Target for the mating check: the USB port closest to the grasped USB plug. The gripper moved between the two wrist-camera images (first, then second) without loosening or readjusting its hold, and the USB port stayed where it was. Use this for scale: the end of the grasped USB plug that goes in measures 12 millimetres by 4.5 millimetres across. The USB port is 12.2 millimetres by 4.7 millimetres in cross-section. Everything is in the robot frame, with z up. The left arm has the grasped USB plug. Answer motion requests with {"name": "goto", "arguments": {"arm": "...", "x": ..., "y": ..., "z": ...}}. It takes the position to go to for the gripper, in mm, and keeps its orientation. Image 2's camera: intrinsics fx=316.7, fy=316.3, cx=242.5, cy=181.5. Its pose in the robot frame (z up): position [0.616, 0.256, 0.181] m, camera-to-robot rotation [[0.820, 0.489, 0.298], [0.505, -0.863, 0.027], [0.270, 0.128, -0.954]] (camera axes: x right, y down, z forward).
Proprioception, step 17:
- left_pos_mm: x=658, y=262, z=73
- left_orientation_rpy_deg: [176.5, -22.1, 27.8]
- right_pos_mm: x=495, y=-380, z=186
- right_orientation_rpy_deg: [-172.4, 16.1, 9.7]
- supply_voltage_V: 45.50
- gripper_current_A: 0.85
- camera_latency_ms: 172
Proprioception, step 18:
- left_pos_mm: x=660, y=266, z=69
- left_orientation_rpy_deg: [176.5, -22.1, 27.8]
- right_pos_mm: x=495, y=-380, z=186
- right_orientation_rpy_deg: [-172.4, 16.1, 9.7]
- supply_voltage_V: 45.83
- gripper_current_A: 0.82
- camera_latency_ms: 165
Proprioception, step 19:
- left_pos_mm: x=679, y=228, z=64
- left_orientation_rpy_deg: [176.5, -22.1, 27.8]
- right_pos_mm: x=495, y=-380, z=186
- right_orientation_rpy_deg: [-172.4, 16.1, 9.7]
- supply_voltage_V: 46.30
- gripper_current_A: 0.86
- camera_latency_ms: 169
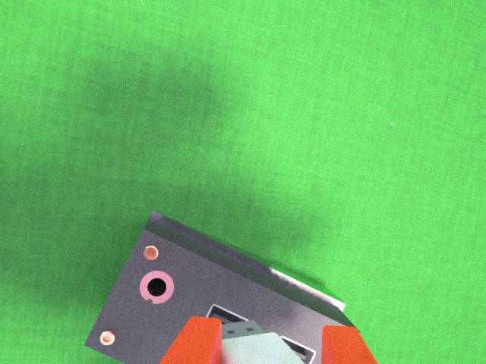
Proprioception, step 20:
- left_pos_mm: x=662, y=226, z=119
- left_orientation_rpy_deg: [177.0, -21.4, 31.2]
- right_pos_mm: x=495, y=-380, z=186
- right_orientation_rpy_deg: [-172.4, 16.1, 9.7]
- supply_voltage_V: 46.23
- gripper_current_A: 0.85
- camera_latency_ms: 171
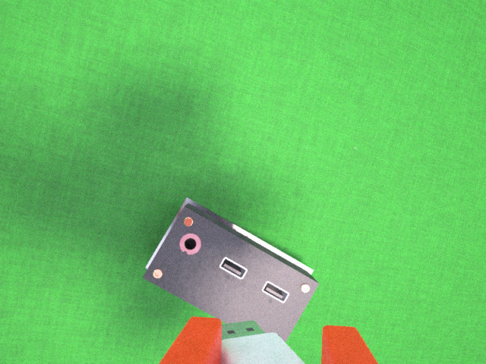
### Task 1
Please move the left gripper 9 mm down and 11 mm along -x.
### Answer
{"name": "goto", "arguments": {"arm": "left", "x": 651, "y": 226, "z": 110}}

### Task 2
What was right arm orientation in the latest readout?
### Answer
[-172.4, 16.1, 9.7]
